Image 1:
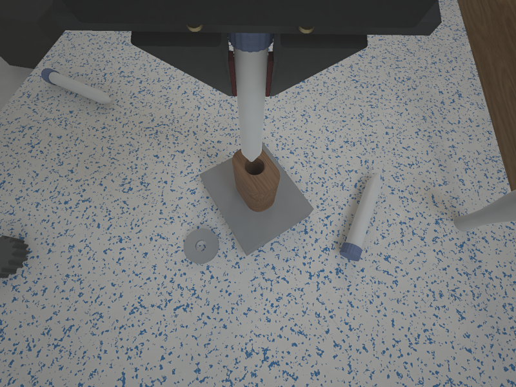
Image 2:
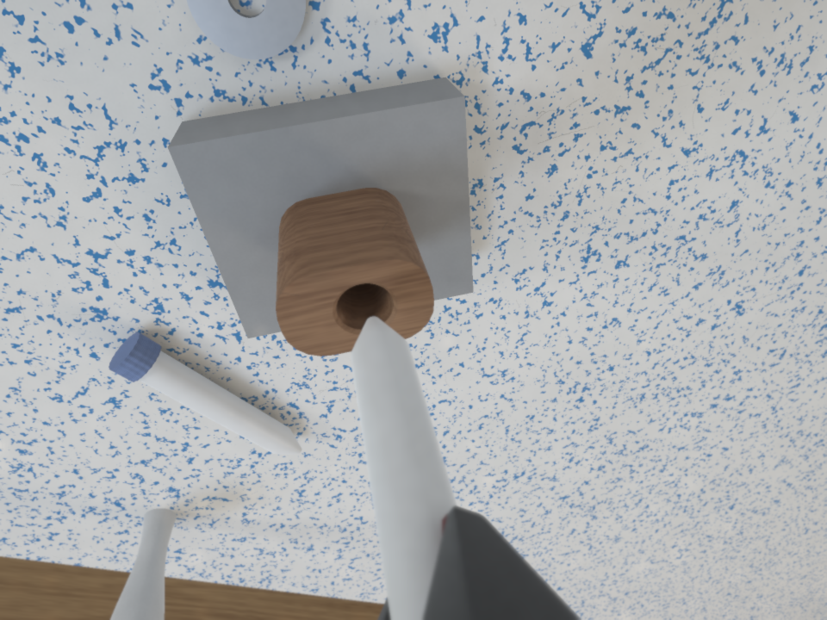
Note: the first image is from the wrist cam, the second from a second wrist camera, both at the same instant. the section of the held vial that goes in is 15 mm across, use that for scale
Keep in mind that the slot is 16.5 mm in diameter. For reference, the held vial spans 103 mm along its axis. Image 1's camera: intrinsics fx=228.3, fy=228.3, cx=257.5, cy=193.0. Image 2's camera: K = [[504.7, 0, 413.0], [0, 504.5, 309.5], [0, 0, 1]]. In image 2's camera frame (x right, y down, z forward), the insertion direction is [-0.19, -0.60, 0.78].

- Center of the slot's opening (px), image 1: [254, 165]
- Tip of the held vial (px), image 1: [251, 159]
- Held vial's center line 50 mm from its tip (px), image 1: [251, 113]
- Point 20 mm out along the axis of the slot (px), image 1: [254, 151]
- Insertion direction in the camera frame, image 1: [-0.02, 0.39, 0.92]
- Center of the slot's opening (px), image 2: [365, 309]
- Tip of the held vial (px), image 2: [373, 321]
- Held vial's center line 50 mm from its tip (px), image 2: [409, 482]
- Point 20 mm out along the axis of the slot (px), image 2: [374, 356]
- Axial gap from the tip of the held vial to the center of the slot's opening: 8.8 mm
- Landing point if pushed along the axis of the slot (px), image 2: [369, 302]
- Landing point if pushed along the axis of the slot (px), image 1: [251, 165]
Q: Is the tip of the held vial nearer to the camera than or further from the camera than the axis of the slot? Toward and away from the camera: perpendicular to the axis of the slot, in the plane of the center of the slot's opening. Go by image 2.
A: Nearer
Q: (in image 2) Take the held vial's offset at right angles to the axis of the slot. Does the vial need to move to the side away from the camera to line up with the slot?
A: Yes
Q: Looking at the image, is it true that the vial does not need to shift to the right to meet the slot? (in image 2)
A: Yes
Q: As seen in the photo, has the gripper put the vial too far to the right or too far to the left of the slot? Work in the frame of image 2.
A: It has put it too far to the right.
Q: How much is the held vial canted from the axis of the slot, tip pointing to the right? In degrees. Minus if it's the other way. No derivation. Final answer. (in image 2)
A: -1
